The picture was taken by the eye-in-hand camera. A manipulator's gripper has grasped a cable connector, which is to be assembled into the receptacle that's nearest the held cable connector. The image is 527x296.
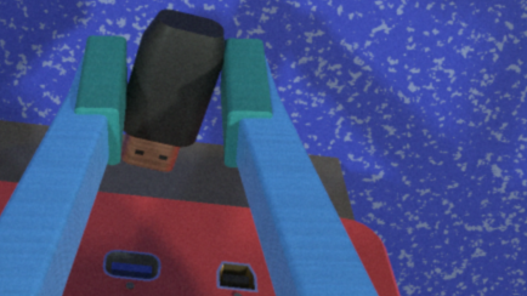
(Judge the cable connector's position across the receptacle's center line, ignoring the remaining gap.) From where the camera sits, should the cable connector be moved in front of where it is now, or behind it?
in front
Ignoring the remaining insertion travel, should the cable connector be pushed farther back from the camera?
No.
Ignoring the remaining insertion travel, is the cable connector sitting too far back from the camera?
Yes.
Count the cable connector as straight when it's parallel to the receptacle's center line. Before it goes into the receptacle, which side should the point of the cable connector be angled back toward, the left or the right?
It should be angled back toward the right.
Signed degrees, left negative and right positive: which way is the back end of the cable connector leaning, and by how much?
+9°
